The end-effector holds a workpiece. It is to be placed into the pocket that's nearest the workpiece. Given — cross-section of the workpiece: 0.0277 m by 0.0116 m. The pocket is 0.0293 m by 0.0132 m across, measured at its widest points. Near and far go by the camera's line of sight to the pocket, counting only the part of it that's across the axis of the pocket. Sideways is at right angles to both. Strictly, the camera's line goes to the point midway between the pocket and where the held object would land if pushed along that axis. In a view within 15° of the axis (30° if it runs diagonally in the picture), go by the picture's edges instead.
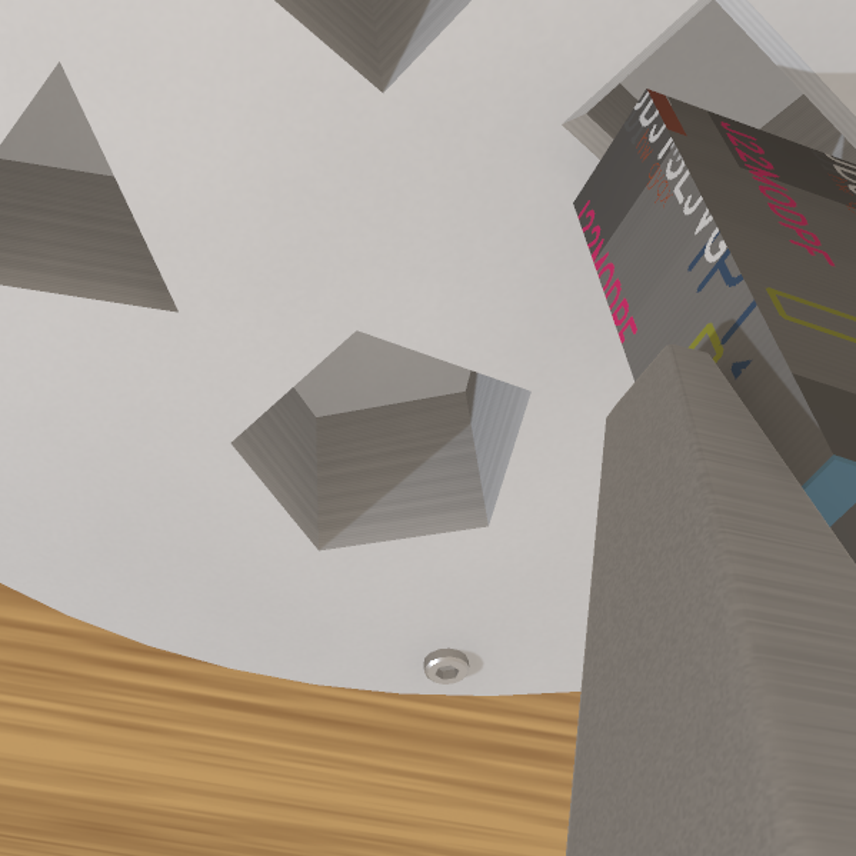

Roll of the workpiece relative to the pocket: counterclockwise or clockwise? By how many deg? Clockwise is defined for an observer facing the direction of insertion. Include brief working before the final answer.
Across its leading end, its midline runs from (702, 246) to (785, 138)
Matched to the pocket, that would run from (686, 237) to (802, 148)
So it's rolled about 20° counterclockwise
So: Counterclockwise, 20 deg
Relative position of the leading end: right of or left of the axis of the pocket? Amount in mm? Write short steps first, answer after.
Leading end at (742, 194), pocket at (751, 165)
Gap along the axis ≈ 3.0 mm
Pushed straight in, it lands at (733, 178)
Its miss has a component of 22.3 px left
Scale that way ≈ 12.51 px/mm
Offset = 22.3 / 12.51 = 1.8 mm
So: Left, 1.8 mm
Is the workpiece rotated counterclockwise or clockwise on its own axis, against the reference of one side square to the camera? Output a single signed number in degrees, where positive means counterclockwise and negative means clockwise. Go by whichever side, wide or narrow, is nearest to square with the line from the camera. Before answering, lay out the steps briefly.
Across its leading end, its midline runs from (702, 246) to (785, 138)
Square to the camera, that would run from (680, 229) to (808, 157)
So it's rolled about 32° counterclockwise
So: 32
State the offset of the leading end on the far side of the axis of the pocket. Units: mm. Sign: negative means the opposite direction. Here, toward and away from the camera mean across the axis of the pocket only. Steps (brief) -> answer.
Leading end at (742, 194), pocket at (751, 165)
Gap along the axis ≈ 3.0 mm
Pushed straight in, it lands at (733, 178)
Its miss has a component of 3.1 px farther from the camera
Scale that way ≈ 8.89 px/mm
Offset = 3.1 / 8.89 = 0.3 mm
So: 0.3
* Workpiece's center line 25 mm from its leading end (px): (834, 357)
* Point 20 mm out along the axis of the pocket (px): (822, 284)
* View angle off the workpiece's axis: 35 deg
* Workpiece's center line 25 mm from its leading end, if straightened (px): (834, 357)
